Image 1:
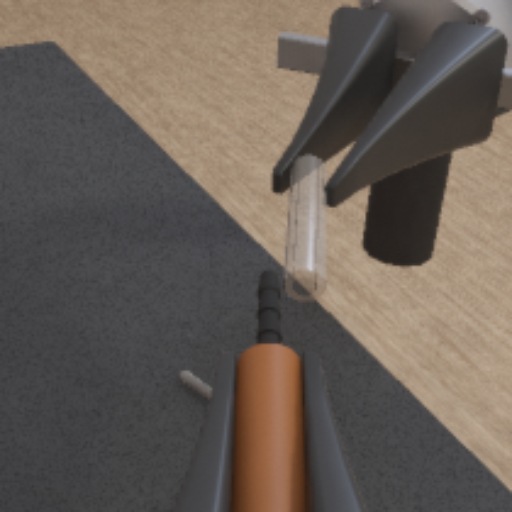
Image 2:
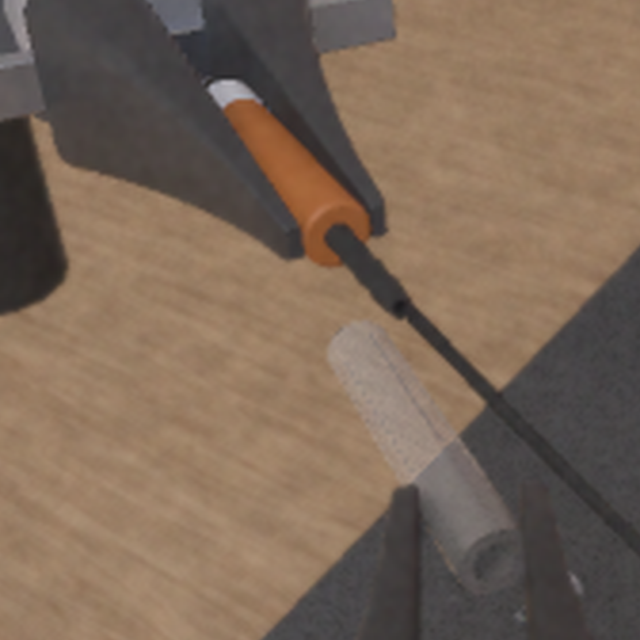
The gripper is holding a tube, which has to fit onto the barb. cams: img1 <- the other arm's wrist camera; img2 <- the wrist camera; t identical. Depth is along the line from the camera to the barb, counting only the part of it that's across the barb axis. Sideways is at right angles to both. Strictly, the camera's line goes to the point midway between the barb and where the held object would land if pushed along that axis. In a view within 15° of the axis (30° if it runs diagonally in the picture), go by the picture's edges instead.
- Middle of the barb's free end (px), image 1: (269, 276)
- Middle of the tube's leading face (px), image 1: (304, 286)
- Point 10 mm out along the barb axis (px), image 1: (269, 242)
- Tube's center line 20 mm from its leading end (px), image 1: (306, 223)
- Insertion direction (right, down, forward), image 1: [0.00, 0.60, -0.80]
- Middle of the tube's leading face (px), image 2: (357, 347)
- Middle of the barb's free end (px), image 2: (401, 308)
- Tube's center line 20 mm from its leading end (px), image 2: (417, 440)
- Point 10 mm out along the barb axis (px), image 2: (436, 347)
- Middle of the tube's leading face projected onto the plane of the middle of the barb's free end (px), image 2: (355, 344)
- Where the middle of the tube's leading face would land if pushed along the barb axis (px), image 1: (304, 289)

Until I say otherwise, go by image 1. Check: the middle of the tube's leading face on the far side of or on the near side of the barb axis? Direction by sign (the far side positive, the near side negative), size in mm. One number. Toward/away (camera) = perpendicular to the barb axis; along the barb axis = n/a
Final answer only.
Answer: 3.4

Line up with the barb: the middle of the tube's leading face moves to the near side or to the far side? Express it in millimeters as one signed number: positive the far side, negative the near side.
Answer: -3.4

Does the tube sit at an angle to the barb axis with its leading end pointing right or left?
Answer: Left

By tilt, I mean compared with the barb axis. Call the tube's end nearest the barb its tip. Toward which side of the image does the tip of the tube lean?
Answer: Left

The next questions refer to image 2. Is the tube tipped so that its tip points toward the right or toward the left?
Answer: Its tip points toward the right.
